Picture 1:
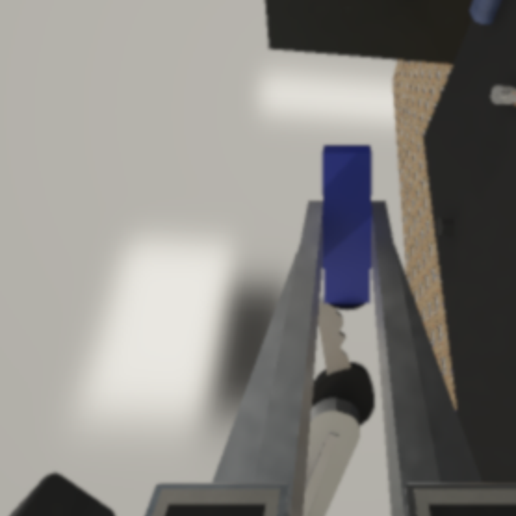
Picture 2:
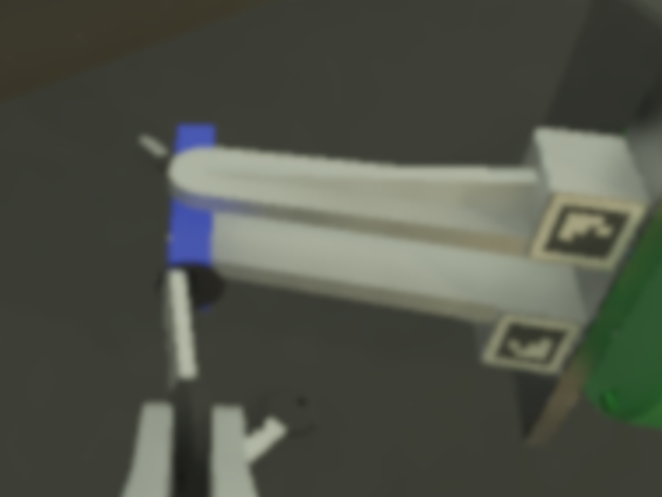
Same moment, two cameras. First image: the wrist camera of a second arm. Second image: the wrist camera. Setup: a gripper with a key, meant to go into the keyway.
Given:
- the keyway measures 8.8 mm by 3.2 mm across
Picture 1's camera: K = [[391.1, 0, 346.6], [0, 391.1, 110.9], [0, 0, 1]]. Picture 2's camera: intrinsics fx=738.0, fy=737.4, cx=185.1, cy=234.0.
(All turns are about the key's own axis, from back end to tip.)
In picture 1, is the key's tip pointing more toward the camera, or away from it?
toward
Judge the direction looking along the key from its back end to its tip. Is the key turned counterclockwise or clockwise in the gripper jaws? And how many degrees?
clockwise, 13 deg
